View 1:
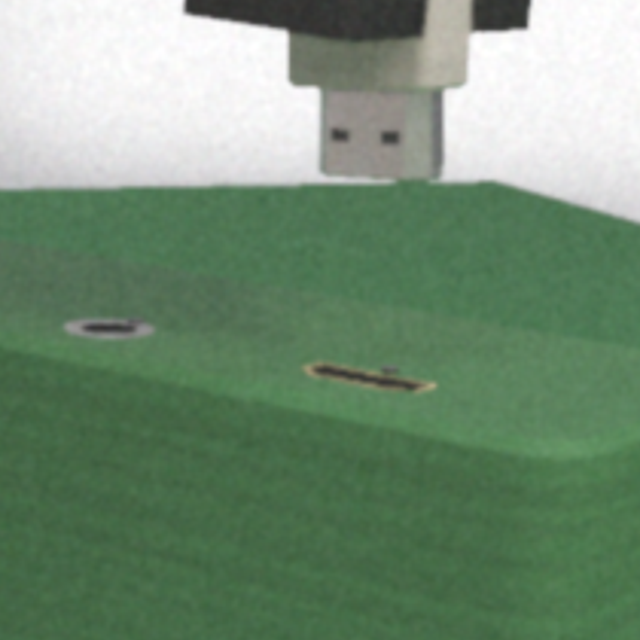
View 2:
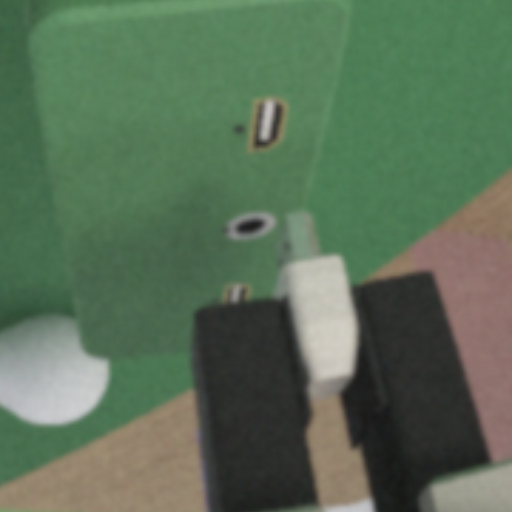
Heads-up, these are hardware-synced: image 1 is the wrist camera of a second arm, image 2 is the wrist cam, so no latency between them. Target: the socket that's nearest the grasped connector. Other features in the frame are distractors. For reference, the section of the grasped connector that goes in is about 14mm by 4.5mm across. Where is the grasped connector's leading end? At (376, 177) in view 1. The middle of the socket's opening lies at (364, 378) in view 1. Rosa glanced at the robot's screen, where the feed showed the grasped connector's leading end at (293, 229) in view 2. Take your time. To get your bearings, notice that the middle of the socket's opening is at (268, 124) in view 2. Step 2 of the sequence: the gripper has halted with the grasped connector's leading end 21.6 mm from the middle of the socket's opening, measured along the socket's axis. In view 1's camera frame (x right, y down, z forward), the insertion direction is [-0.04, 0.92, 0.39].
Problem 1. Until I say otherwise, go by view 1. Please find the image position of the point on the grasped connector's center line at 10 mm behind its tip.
(377, 78)

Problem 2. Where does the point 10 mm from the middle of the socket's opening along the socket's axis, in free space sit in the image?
(369, 286)

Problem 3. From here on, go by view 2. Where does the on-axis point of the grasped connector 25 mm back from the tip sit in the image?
(322, 374)

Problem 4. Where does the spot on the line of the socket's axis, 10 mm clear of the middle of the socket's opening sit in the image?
(279, 171)

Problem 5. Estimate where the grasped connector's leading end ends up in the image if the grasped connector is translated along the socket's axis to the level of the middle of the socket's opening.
(268, 124)

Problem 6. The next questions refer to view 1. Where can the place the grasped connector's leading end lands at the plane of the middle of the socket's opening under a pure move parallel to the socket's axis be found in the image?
(364, 378)

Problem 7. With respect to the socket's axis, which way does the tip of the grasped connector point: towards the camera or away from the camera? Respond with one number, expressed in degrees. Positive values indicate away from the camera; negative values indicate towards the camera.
-2

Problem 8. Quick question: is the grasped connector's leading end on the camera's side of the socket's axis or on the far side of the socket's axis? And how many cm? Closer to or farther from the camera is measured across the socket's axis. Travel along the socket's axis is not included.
0.00 cm

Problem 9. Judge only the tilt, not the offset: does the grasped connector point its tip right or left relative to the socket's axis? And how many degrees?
Right, 3 deg

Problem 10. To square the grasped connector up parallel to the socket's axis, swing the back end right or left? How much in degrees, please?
Right, 3 deg

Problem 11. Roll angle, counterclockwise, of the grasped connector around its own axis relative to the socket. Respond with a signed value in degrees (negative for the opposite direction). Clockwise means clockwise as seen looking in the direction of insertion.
0

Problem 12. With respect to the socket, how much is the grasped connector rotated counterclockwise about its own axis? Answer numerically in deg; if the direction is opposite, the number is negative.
0

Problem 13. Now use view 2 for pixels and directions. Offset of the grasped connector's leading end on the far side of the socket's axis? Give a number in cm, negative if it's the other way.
0.00
